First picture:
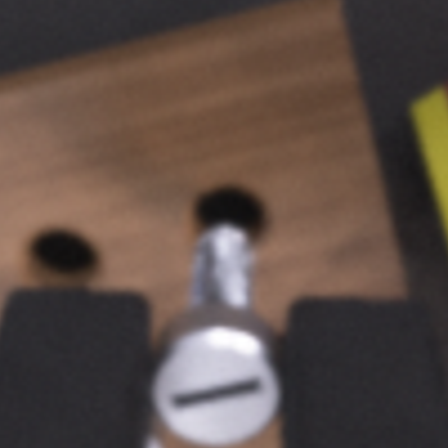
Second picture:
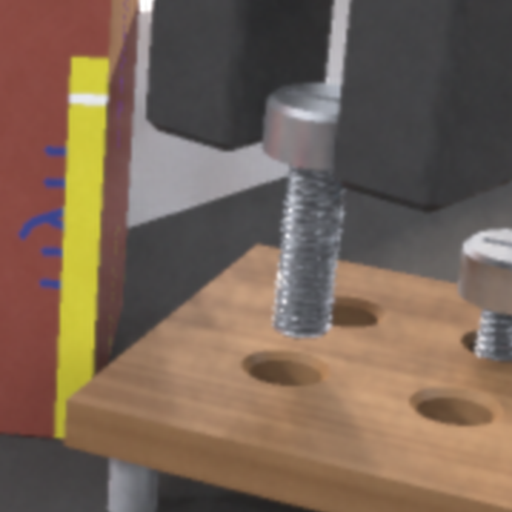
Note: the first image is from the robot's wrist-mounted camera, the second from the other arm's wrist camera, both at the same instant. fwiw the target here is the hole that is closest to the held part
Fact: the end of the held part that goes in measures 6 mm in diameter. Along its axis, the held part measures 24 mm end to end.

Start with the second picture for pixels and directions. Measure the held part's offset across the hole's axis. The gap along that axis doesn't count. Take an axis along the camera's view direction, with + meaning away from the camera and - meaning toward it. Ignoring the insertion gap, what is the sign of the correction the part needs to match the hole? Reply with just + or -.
-
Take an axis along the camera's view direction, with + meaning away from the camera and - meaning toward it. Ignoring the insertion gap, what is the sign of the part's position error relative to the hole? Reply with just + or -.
+
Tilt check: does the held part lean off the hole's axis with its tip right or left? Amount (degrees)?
1° left
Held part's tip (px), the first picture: (223, 255)
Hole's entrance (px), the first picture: (228, 224)
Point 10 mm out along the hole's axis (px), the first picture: (227, 272)
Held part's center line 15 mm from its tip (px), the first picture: (219, 334)
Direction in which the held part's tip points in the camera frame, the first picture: [0.00, -0.54, 0.84]
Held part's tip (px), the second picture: (300, 328)
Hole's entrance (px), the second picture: (285, 367)
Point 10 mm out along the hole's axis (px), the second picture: (294, 277)
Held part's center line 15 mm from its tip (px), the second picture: (316, 190)
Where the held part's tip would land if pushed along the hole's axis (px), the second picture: (296, 365)
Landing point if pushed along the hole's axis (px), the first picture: (224, 236)
